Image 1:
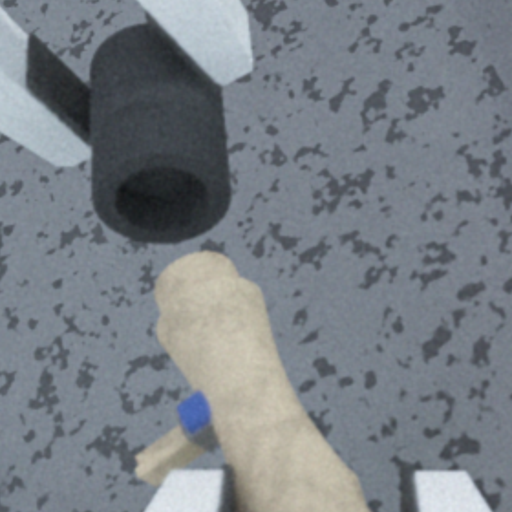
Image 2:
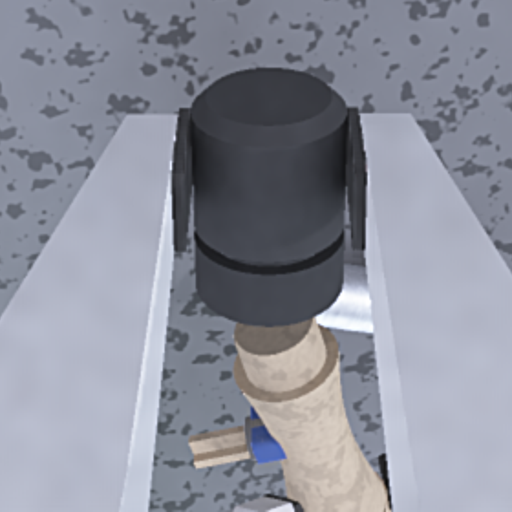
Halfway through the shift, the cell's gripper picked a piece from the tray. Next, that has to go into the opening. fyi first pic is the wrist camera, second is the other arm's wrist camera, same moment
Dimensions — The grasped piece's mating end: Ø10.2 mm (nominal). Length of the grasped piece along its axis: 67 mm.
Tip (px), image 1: (193, 280)
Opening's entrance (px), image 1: (162, 200)
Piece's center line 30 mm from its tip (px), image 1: (286, 478)
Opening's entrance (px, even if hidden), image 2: (269, 284)
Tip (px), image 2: (273, 325)
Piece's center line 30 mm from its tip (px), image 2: (330, 486)
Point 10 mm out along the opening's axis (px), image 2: (269, 355)
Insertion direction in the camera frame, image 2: [0.00, -0.91, -0.41]
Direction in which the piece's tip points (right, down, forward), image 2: [-0.24, -0.82, -0.52]
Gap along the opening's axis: 9.5 mm
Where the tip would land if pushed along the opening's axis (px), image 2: (273, 258)
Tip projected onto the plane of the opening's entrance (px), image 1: (189, 221)
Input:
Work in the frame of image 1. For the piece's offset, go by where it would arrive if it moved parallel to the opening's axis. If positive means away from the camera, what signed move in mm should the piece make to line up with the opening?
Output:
-4.0 mm
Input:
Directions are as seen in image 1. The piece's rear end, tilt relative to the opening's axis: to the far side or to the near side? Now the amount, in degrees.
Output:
Near side, 1 degree
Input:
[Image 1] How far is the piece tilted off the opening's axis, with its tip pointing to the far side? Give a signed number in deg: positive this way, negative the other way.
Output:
+1
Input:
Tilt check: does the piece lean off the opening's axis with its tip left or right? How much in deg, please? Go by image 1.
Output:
Left, 16 degrees
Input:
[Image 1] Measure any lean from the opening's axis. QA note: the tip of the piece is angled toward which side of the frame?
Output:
Left
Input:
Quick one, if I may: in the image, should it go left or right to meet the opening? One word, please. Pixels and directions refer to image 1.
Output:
left
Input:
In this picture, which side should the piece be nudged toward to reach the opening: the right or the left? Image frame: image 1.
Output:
It should be nudged toward the left.
